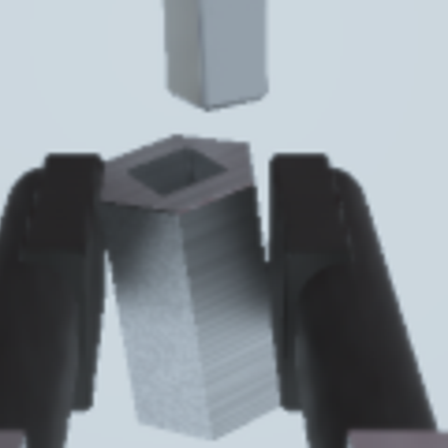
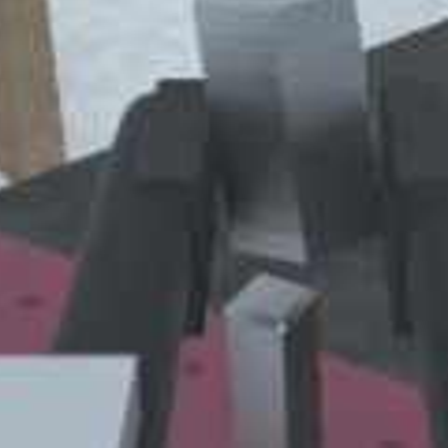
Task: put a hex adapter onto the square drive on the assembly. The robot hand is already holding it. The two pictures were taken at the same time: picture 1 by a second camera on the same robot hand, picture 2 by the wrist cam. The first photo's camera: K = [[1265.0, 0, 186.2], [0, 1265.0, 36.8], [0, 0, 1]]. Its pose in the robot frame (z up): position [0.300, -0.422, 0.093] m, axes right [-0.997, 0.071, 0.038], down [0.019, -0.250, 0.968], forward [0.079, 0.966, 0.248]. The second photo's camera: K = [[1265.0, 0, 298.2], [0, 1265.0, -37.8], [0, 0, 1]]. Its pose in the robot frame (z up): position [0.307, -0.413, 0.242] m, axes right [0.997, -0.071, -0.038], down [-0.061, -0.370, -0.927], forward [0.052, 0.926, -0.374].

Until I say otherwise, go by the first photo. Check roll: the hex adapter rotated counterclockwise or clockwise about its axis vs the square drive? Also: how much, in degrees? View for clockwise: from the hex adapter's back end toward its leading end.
Clockwise, 1°
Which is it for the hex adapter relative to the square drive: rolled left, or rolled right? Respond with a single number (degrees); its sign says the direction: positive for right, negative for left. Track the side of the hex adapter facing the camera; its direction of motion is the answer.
1
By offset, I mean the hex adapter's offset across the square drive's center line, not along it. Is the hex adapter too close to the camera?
No.
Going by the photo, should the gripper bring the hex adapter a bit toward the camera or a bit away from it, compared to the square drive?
A bit toward the camera, 2.0 mm.
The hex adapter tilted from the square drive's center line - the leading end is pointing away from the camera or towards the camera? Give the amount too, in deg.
Towards, 6°
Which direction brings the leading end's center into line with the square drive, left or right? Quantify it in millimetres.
Right, 5.5 mm
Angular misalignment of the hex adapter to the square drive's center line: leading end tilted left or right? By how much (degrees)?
Left, 5°
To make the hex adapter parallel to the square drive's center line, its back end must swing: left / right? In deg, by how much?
Left, 5°
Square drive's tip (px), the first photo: (217, 99)
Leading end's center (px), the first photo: (176, 170)
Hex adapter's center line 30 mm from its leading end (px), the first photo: (206, 368)
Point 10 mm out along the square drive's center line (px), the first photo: (219, 175)
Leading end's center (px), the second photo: (308, 222)
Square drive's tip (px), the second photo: (270, 295)
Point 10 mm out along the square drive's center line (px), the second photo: (266, 232)
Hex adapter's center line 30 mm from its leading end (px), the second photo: (277, 6)
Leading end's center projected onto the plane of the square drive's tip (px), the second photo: (311, 285)
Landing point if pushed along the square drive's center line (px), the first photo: (172, 95)
